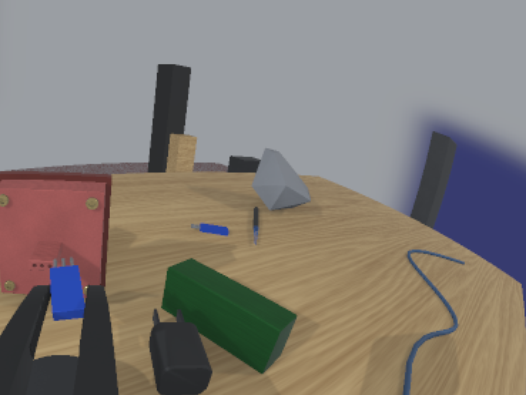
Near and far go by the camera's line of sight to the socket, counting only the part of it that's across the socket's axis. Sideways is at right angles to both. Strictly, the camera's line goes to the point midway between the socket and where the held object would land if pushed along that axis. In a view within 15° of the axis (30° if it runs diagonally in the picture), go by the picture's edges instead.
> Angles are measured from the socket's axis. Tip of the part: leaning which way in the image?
Left

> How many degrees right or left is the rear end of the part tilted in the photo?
12.5° right.

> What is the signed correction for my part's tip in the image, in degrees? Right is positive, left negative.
12.5°

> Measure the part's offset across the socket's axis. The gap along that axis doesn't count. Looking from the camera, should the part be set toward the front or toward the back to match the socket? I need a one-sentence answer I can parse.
It should be set toward the back.

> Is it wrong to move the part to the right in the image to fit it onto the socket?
Yes

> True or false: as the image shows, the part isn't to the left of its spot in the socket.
True

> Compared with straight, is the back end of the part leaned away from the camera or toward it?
Away from the camera

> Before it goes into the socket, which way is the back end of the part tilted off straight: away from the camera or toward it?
The back end is tilted 2.4° away from the camera.
